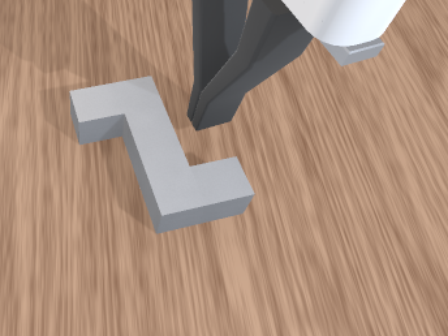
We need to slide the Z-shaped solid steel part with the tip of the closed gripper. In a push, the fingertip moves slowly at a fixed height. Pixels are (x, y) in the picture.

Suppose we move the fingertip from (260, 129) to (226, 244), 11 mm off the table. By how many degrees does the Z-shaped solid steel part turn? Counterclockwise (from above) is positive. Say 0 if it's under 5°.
-26
